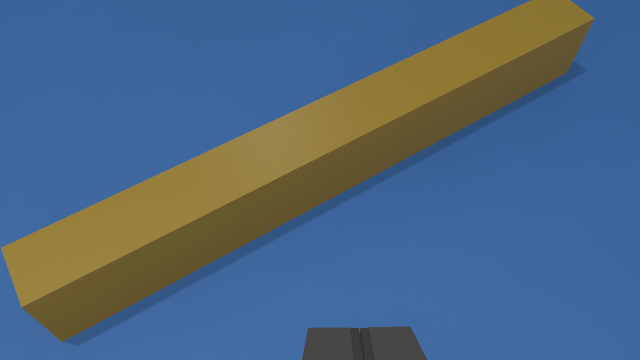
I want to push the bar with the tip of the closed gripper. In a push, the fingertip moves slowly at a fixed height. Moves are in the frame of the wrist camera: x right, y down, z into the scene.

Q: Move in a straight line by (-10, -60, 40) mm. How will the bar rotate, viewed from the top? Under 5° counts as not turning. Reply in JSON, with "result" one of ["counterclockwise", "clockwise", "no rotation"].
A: {"result": "clockwise"}
